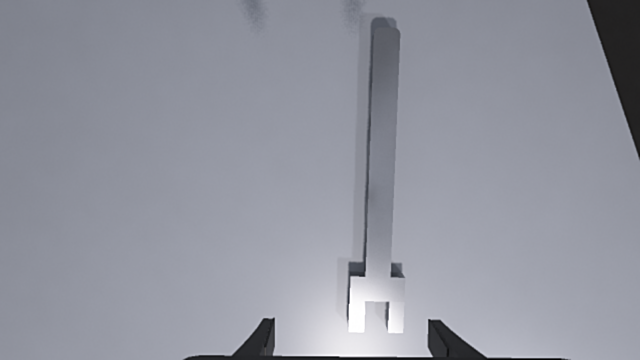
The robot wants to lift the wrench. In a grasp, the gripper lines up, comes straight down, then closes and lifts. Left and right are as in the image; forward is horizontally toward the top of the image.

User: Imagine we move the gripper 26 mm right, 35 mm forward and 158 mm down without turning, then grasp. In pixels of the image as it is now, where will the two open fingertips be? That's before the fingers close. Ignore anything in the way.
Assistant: (335, 185) and (402, 185)

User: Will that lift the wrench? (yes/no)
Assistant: yes

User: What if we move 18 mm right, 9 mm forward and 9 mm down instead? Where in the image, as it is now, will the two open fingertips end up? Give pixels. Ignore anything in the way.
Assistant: (327, 296) and (470, 297)

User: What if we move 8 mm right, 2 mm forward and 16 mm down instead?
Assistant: (302, 305) and (437, 306)
